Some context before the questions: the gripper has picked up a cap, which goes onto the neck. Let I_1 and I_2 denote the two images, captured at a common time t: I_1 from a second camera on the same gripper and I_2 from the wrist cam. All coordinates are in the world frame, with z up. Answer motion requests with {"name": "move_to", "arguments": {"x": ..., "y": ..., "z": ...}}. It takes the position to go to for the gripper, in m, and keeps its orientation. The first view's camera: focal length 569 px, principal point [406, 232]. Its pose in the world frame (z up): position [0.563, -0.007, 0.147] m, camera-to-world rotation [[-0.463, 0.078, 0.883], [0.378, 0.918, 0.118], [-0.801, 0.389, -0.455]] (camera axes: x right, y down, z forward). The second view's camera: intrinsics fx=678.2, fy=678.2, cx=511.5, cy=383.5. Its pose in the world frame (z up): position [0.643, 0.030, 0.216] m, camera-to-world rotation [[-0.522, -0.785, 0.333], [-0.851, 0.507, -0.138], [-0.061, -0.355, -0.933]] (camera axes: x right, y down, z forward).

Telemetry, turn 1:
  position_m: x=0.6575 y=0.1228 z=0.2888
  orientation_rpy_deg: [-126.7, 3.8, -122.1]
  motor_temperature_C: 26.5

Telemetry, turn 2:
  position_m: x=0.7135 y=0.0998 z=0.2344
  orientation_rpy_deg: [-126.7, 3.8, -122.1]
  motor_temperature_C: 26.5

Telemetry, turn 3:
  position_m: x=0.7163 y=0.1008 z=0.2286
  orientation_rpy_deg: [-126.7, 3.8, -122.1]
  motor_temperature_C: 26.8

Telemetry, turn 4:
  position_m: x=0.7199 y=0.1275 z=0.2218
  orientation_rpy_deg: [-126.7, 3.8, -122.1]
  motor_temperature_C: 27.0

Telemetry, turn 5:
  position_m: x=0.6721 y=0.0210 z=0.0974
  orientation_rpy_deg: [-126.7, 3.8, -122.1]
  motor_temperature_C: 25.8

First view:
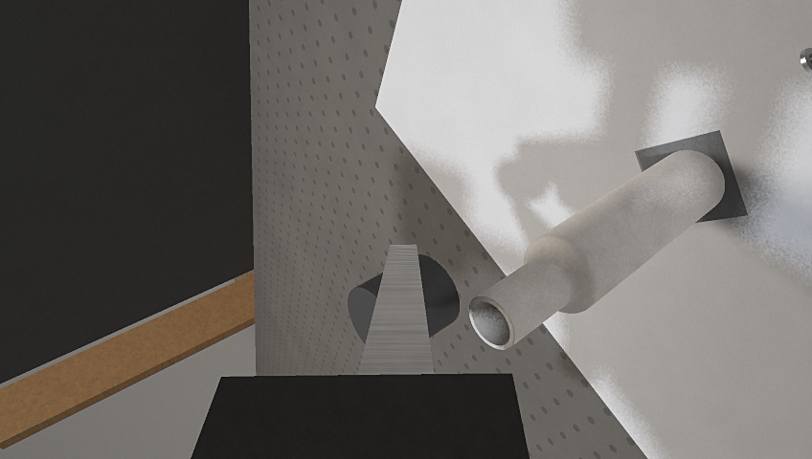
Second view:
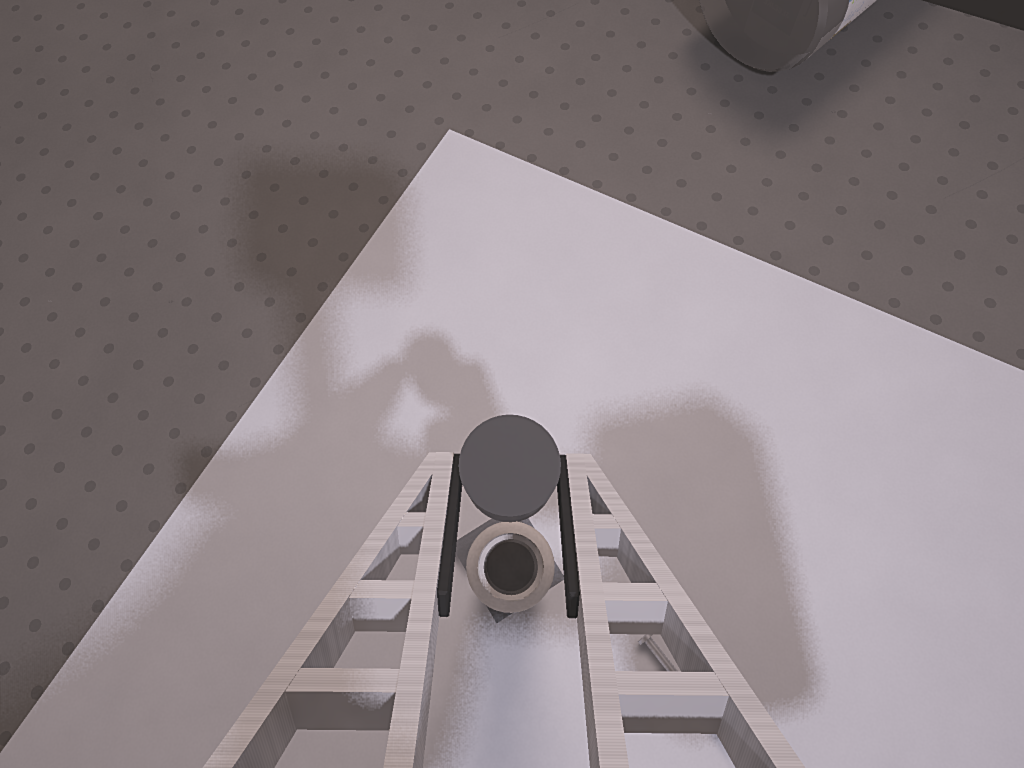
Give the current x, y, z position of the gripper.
x=0.6721 y=0.0210 z=0.0974
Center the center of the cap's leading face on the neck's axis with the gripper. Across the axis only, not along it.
{"name": "move_to", "arguments": {"x": 0.6581, "y": 0.0295, "z": 0.0956}}
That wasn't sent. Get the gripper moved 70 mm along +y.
{"name": "move_to", "arguments": {"x": 0.6721, "y": 0.0910, "z": 0.0974}}
